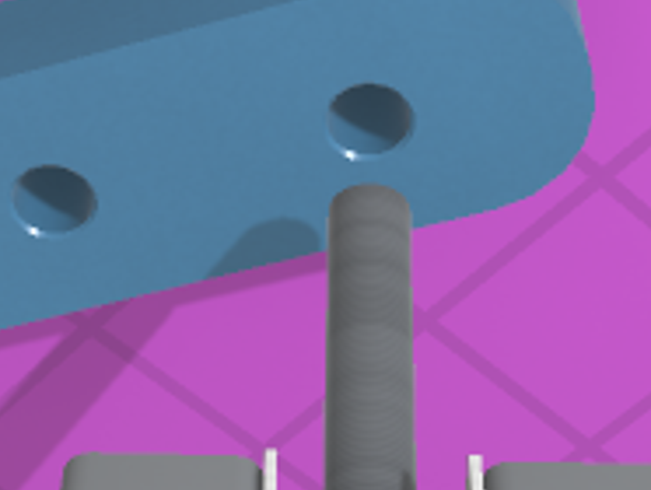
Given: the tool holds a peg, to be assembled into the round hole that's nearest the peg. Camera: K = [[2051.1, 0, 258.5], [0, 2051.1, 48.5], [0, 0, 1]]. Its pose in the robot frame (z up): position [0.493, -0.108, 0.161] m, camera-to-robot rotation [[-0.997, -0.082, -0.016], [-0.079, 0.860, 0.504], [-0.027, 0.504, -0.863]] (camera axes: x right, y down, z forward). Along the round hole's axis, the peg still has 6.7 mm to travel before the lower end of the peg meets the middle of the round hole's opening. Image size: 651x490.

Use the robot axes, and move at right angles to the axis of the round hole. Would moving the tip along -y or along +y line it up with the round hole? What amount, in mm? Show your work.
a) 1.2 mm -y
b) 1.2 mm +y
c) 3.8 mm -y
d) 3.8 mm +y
Move right ≈ 0.2 mm, along [-0.99, -0.13, 0.00]
Move to the far side ≈ -3.8 mm, along [-0.13, 0.99, 0.00]
y: 0.2 × -0.13 + -3.8 × 0.99 = -3.8 mm
Answer: c
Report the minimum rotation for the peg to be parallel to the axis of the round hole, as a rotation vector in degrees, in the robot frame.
[11, 0, 0]
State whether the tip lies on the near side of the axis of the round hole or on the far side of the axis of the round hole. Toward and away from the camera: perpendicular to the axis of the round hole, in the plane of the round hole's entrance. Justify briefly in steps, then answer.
Tip at (369, 205), round hole at (368, 122)
Gap along the axis ≈ 6.7 mm
Pushed straight in, it lands at (367, 160)
Its miss has a component of 37.9 px to the far side
Scale that way ≈ 9.92 px/mm
Offset = 37.9 / 9.92 = 3.8 mm
Answer: far side
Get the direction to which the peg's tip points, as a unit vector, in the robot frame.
[0.00, -0.19, -0.98]
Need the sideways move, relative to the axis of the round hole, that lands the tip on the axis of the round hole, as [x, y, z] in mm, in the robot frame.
[0.3, -3.8, 0.0]
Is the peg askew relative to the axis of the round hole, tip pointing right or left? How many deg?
right, 1°
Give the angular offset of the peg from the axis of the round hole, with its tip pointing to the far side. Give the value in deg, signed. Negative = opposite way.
-11
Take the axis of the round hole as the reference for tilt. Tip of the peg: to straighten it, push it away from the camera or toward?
Away
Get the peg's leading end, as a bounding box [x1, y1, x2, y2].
[338, 183, 399, 226]
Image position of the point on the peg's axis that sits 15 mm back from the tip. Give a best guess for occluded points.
(369, 345)
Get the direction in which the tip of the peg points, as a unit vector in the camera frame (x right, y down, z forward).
[0.04, -0.66, 0.75]
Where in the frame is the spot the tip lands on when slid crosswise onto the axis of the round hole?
(370, 166)
